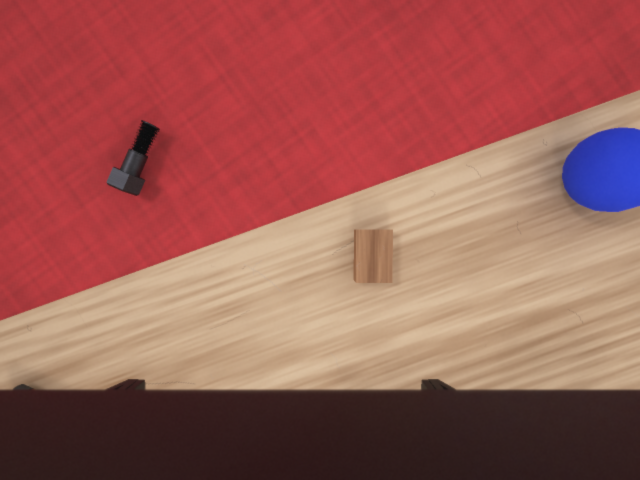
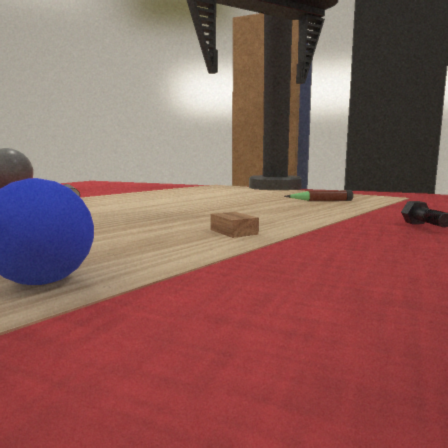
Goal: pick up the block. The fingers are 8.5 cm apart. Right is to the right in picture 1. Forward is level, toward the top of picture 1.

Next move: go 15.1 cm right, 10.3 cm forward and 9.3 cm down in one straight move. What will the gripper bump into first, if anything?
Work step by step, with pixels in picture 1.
Path of the gripper's tip: [283, 389] to [559, 138]
Height above the table: 12.2 cm to 2.9 cm
After 17.1 cm, a finger hits the ball at [621, 166].
Answer: The ball
